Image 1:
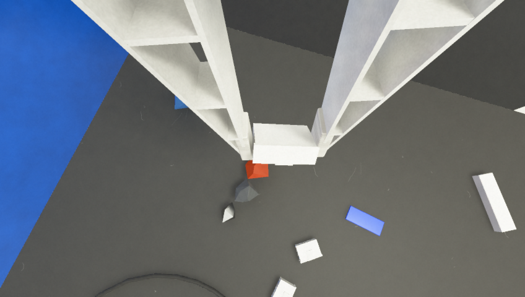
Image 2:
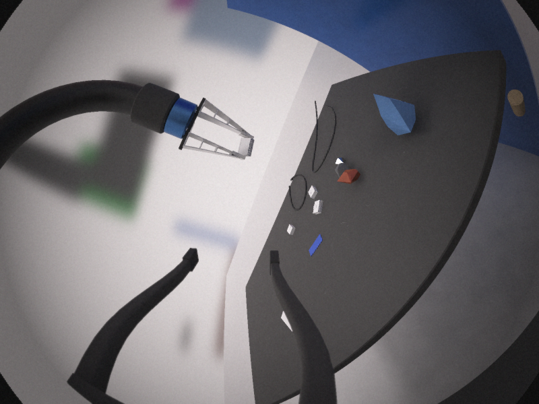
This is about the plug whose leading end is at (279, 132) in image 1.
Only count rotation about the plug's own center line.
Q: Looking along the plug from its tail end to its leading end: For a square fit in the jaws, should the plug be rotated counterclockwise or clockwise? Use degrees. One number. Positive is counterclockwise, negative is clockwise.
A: +9
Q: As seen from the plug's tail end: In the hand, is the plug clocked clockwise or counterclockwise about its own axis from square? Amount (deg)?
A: Clockwise, 9°
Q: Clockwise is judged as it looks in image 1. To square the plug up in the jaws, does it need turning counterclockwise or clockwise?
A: Counterclockwise
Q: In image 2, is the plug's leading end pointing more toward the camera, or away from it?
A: Toward
